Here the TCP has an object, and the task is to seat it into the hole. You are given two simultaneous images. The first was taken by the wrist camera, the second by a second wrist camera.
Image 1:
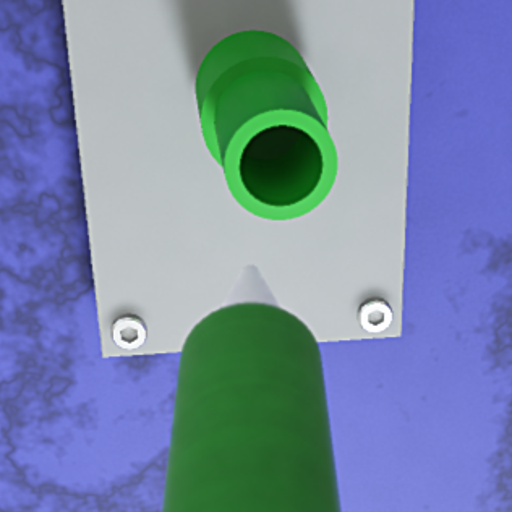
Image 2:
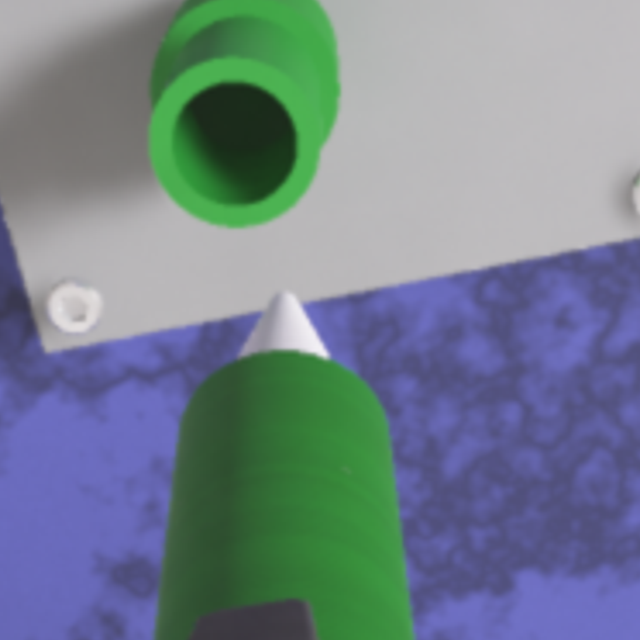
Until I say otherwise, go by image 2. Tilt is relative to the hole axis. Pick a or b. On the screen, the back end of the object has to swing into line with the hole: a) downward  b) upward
b
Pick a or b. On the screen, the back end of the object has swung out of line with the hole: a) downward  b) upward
a
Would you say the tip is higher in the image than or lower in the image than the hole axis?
Lower
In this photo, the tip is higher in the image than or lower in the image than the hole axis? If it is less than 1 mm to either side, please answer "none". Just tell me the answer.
Lower
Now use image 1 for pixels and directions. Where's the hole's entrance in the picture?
(281, 166)
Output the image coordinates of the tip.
(250, 273)
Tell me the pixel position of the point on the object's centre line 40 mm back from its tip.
(251, 473)
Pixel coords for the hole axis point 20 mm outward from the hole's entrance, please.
(300, 219)
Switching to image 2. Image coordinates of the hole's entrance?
(235, 144)
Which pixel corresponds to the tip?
(283, 304)
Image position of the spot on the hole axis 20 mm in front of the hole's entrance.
(222, 206)
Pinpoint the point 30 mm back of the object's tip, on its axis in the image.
(283, 511)
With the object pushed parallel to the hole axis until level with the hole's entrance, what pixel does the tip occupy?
(289, 208)
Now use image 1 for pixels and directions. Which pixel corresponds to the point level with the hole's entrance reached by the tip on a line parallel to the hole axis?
(232, 194)
